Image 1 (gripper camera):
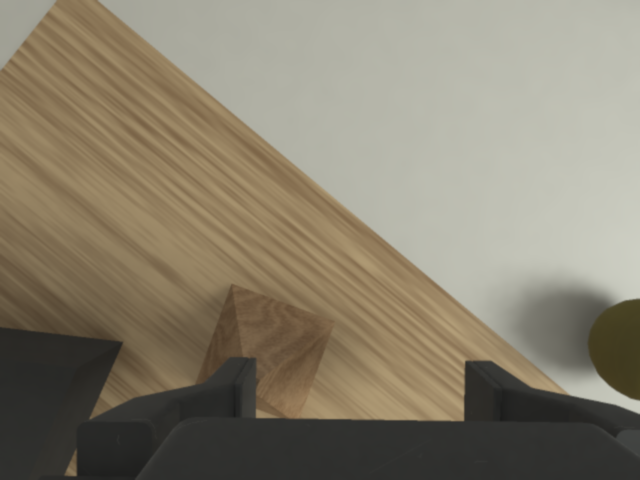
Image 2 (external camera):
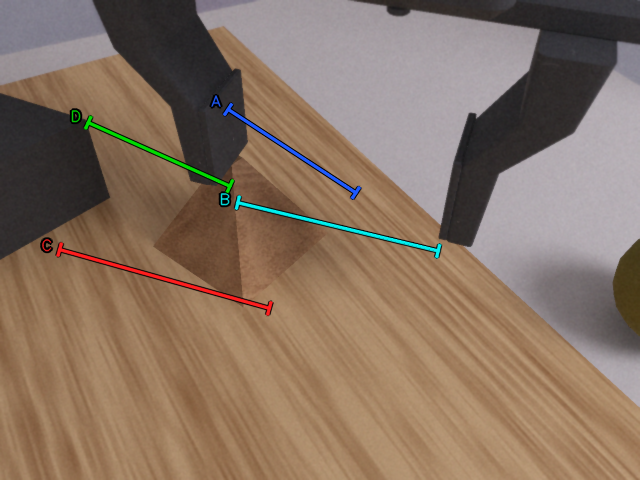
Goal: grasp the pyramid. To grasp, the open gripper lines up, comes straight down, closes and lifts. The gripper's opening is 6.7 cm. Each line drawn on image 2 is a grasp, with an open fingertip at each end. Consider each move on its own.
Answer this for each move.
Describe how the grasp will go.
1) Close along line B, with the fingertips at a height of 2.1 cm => A finger hits the pyramid on the way in.
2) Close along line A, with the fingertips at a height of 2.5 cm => The fingers miss it, and close on air.
